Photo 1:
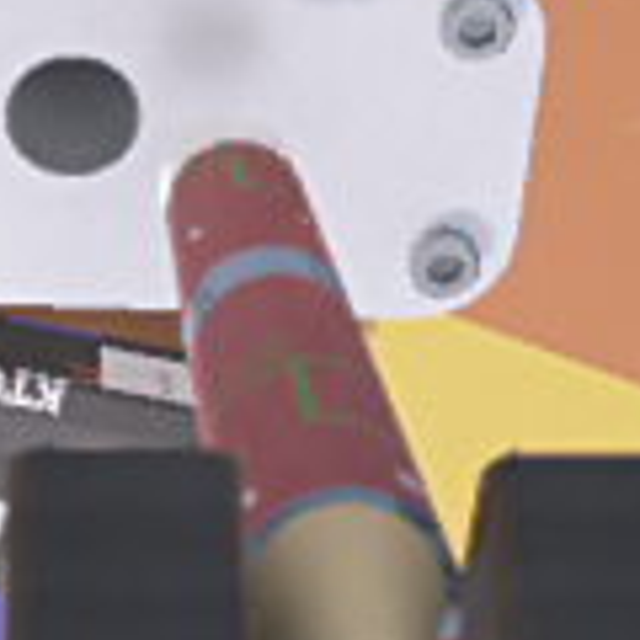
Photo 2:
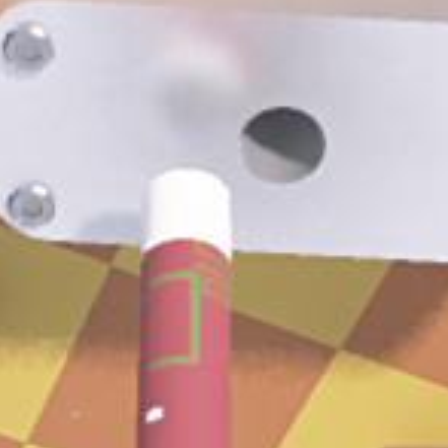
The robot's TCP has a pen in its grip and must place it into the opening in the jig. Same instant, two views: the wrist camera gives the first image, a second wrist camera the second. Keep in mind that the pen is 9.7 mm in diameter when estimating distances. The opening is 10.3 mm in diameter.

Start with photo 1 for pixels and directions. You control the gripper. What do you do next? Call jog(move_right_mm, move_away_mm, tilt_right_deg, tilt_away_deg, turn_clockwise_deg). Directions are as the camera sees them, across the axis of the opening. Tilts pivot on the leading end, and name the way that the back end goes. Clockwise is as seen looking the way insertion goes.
jog(-11.0, -0.8, -1, 18, 0)
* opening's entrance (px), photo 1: (72, 116)
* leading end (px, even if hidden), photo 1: (228, 181)
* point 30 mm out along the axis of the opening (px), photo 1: (79, 329)
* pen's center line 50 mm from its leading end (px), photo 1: (277, 356)
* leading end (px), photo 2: (185, 192)
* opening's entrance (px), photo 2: (282, 145)
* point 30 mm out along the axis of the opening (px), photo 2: (288, 293)
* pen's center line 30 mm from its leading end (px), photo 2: (183, 418)
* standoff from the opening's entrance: 10.4 mm
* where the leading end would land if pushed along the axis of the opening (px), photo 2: (188, 145)
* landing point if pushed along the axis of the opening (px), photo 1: (220, 114)
